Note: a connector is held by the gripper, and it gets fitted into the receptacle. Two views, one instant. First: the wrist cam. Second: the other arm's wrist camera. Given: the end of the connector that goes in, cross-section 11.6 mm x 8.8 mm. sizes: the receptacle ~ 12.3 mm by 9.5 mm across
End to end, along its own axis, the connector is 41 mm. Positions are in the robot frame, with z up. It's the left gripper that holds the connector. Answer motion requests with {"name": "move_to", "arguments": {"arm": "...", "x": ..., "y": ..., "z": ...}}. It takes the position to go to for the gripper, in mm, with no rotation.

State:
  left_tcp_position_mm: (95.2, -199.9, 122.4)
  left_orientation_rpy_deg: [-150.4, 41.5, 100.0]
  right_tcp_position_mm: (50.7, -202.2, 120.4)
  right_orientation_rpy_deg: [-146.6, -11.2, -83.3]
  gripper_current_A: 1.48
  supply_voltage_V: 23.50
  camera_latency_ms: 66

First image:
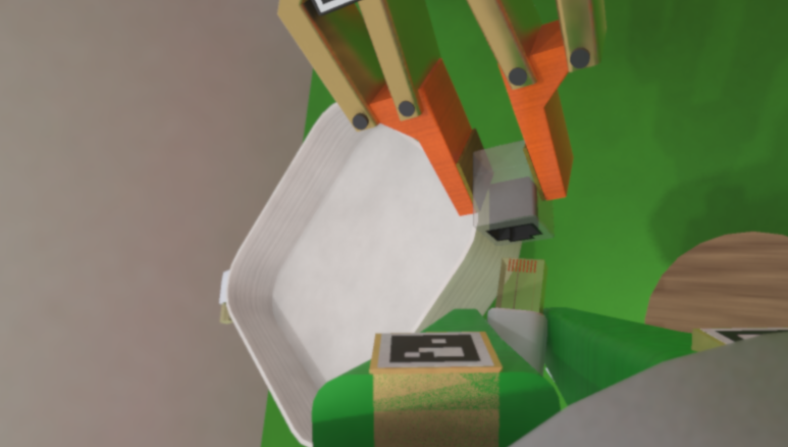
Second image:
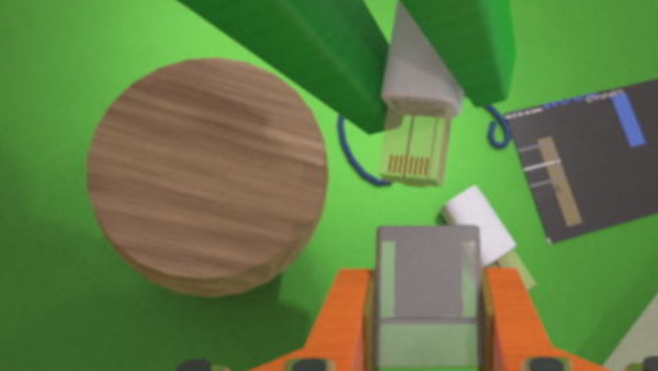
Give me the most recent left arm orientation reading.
[-150.4, 41.5, 100.0]
